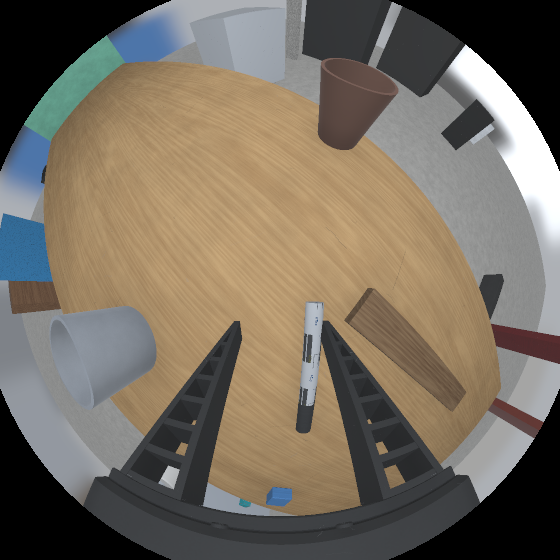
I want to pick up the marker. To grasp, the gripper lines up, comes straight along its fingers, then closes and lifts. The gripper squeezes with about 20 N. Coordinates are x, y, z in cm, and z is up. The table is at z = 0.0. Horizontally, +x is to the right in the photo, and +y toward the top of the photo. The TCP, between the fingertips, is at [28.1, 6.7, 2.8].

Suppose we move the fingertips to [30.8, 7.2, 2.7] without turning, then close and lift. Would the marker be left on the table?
Yes

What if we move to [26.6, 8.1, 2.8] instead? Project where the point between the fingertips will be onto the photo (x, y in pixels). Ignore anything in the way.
[261, 312]

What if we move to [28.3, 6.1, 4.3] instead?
[283, 344]
